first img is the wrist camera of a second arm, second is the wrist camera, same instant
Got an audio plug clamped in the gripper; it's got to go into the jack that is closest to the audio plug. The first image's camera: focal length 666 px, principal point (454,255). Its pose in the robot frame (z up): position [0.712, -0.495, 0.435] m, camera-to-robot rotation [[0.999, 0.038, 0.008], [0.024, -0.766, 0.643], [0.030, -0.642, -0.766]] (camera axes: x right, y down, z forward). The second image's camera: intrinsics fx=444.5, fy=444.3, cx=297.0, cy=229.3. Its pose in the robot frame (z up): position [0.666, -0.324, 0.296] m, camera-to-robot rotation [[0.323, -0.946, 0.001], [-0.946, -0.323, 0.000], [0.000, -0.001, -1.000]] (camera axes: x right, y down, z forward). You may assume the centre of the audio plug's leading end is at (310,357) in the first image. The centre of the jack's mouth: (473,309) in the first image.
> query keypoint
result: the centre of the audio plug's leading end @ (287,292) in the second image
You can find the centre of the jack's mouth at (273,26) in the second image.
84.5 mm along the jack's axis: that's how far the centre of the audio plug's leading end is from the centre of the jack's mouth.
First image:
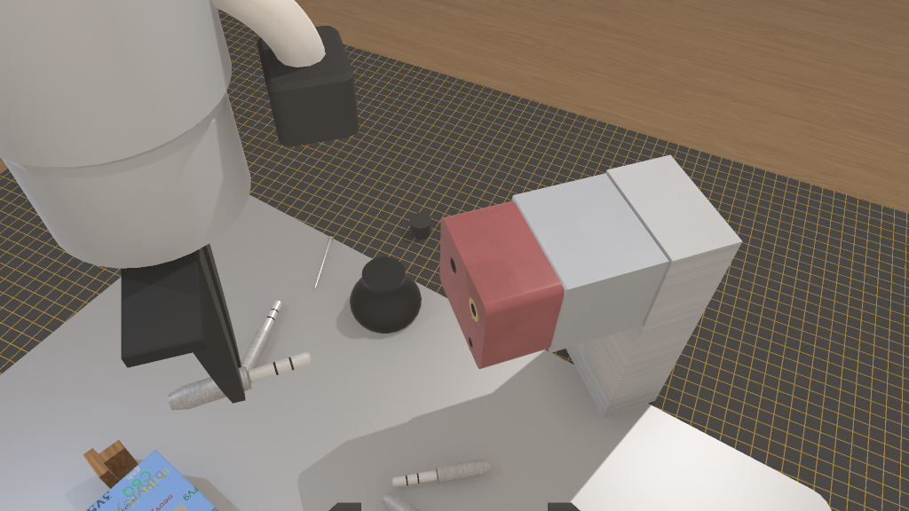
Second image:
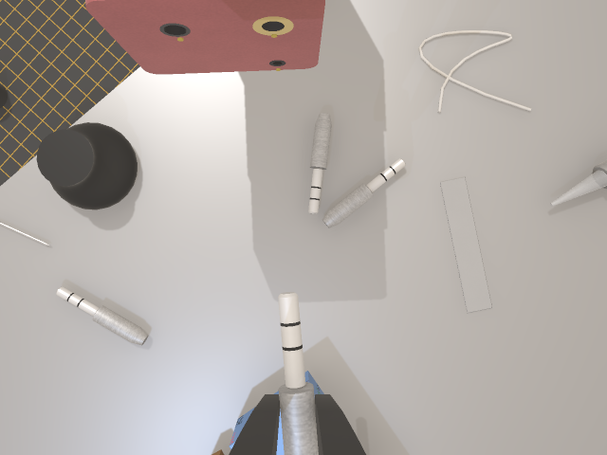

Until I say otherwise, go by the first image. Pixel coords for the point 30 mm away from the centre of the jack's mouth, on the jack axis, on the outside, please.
(417,325)
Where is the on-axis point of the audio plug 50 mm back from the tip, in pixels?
(204,391)
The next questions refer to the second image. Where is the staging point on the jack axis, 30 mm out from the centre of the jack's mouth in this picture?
(276,121)
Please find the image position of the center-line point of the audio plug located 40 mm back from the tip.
(298,419)
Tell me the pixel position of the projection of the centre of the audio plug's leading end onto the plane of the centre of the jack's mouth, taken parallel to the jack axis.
(277,26)
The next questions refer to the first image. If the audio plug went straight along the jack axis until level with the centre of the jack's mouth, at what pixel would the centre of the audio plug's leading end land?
(474,311)
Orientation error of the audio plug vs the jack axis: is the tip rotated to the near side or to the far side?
far side
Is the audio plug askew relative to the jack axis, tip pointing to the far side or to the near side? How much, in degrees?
far side, 2°
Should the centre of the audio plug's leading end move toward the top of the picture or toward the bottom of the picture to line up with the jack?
up
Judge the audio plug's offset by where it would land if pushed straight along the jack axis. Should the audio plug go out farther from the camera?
Yes
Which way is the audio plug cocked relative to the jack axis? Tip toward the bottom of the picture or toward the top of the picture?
up
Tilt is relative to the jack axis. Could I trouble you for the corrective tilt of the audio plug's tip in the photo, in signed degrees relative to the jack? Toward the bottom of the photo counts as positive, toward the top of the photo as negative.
+2°
